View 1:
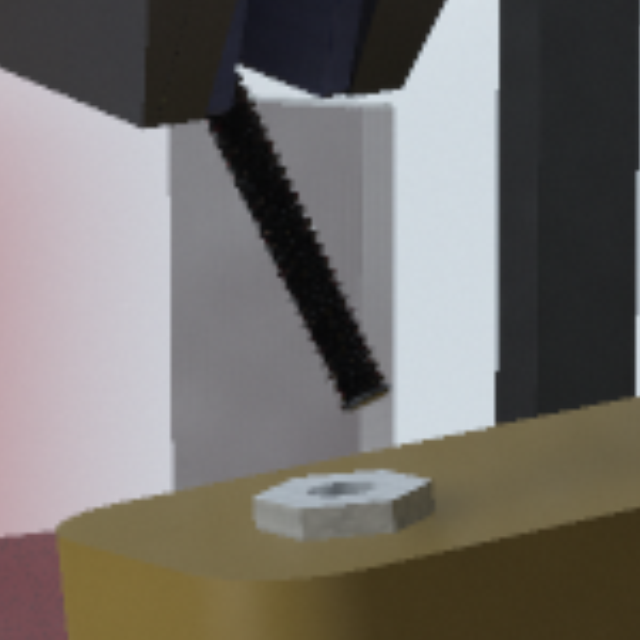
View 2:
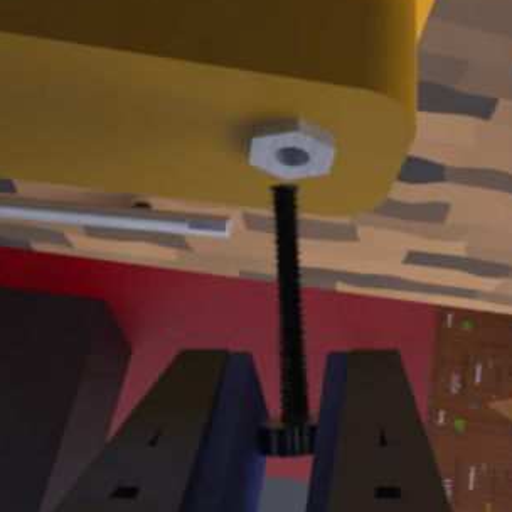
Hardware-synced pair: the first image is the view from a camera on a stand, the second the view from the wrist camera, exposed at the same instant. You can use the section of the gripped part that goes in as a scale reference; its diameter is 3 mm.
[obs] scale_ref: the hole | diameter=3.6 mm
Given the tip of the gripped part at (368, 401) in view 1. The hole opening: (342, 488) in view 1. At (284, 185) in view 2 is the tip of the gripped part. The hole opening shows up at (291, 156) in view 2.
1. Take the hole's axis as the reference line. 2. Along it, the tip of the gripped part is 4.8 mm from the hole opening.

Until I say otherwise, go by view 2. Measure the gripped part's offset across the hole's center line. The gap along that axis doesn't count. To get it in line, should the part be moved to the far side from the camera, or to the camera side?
To the far side from the camera, 2 mm.
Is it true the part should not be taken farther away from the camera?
No
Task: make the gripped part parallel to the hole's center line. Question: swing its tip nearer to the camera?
No
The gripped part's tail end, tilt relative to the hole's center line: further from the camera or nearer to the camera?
Further
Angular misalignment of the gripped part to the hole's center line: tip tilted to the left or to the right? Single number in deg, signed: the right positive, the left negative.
-8
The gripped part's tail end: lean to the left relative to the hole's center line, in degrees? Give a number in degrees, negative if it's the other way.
-8
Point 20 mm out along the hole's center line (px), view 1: (308, 107)
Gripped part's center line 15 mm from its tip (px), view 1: (242, 141)
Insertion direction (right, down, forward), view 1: [0.07, 0.97, 0.25]
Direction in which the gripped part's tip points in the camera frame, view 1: [0.43, 0.90, 0.00]
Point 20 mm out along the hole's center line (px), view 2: (276, 344)
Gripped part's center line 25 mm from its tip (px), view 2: (297, 447)
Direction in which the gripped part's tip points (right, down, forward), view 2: [-0.06, -1.00, 0.05]
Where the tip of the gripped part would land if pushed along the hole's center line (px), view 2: (288, 143)
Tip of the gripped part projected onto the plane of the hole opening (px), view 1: (376, 492)
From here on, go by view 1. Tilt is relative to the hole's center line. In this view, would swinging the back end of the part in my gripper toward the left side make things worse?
Yes
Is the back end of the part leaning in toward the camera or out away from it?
away
